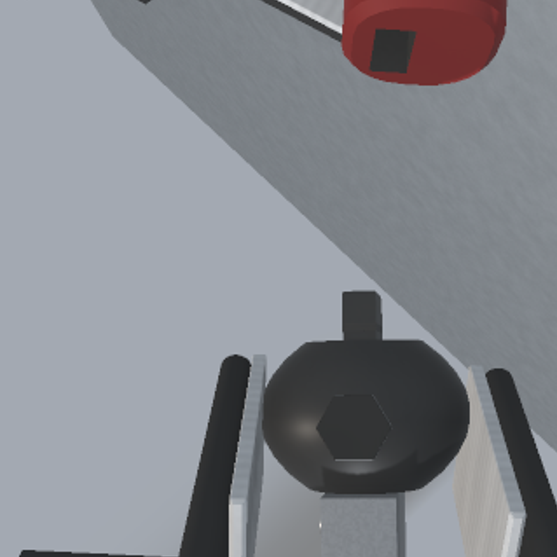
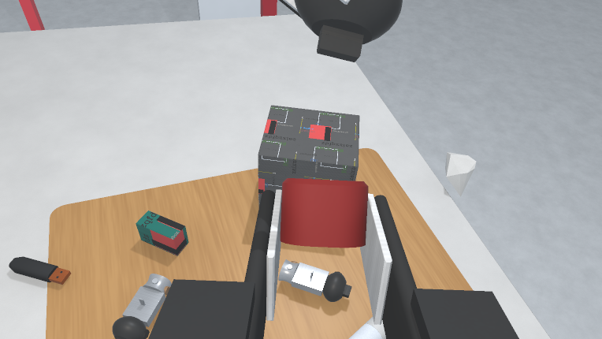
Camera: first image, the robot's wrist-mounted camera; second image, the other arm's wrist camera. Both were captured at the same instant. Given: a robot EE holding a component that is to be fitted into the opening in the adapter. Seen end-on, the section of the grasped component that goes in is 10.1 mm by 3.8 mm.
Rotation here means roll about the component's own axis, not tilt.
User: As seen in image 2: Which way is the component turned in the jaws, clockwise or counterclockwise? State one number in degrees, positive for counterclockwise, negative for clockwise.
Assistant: -8
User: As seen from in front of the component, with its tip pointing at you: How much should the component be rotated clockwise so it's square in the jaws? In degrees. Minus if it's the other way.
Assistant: -8
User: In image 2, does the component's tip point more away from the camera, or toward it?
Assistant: Toward
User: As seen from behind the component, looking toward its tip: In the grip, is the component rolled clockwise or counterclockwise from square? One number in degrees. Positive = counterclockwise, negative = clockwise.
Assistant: 8
